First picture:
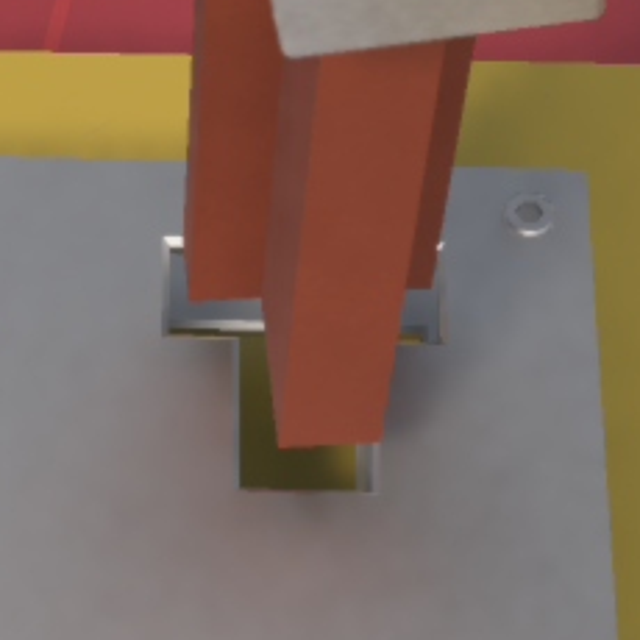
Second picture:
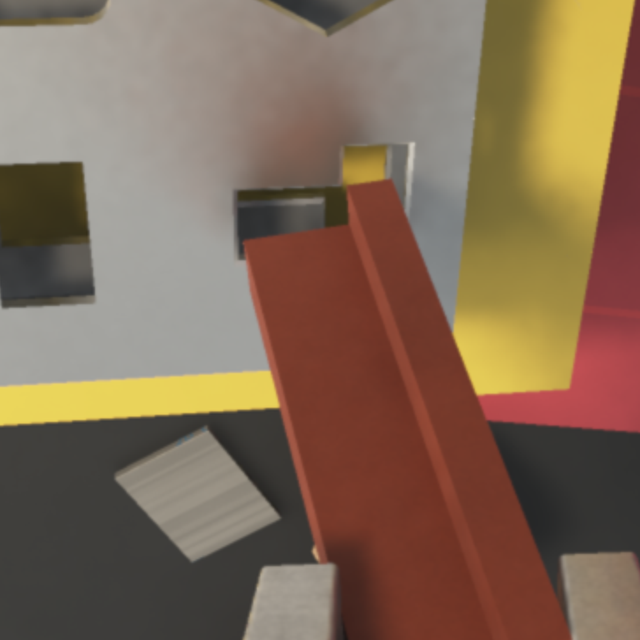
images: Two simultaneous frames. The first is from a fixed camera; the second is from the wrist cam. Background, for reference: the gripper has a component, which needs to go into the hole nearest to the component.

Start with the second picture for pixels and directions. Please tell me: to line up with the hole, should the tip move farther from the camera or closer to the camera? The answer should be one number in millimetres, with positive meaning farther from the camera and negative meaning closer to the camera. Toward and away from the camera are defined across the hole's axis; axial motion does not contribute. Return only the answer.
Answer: 0
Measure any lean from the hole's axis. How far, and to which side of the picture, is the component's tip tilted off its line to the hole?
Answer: 2° to the left
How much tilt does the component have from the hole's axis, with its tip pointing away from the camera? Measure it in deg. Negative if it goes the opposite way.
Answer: -1
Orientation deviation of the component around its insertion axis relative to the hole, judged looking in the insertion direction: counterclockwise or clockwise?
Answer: counterclockwise
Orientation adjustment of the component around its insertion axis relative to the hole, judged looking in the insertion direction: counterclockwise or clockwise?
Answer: clockwise
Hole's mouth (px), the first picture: (304, 363)
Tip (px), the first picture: (315, 337)
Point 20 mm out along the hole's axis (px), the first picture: (319, 249)
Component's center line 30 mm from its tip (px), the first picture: (339, 139)
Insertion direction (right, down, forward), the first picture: [0.04, 0.52, 0.85]
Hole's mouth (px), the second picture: (322, 224)
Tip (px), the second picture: (321, 254)
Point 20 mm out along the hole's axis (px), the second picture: (342, 307)
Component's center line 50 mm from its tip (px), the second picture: (396, 492)
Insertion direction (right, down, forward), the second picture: [-0.18, -0.71, 0.69]
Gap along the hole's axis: 7 mm
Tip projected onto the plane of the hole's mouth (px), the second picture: (314, 227)
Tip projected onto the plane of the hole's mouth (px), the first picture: (310, 374)
